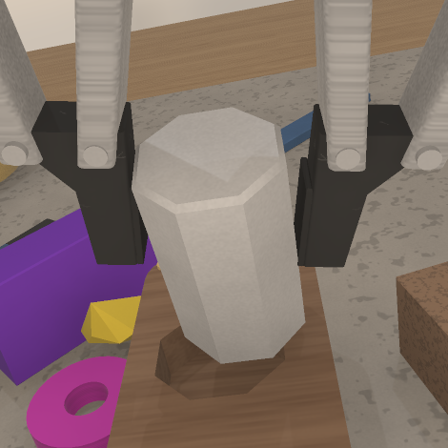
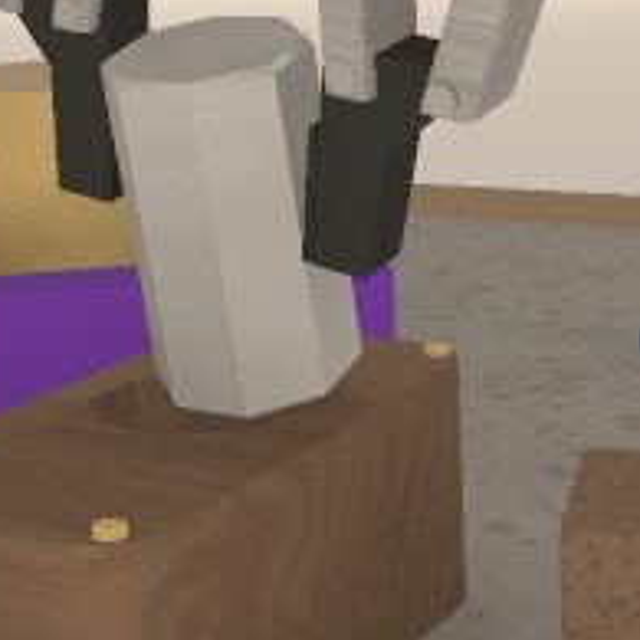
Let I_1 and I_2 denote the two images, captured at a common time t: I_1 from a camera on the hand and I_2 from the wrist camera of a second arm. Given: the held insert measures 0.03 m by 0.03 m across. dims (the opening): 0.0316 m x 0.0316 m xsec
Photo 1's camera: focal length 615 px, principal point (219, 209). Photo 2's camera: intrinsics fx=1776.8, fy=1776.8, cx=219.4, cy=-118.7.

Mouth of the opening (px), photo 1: (219, 349)
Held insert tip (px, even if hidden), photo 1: (243, 312)
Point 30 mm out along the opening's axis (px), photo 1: (195, 247)
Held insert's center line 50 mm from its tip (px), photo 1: (209, 163)
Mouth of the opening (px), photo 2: (195, 401)
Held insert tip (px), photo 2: (259, 367)
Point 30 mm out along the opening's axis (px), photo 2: (189, 205)
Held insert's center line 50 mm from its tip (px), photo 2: (207, 66)
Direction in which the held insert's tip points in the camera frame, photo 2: [0.16, 0.96, 0.23]
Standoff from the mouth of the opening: 4 mm
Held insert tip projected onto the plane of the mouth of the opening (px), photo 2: (260, 393)
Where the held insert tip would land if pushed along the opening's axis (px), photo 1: (246, 324)
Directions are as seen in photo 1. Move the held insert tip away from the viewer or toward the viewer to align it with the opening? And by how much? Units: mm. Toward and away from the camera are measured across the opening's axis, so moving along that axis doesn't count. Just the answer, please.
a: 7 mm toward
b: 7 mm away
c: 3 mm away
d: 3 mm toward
a
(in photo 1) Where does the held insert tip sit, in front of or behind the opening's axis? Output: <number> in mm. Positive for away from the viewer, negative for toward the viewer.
7
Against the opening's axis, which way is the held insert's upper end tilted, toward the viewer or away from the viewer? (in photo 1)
Toward
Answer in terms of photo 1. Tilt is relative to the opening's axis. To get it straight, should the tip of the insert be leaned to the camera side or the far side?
Lean it 16° to the camera side.
